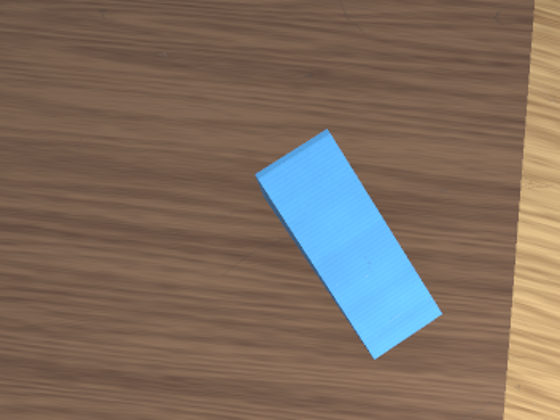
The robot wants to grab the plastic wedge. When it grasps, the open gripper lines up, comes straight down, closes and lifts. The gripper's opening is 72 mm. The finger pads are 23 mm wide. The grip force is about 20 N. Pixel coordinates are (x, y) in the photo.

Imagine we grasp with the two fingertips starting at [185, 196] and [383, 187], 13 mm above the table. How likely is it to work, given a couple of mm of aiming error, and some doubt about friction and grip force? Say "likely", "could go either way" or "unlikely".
could go either way
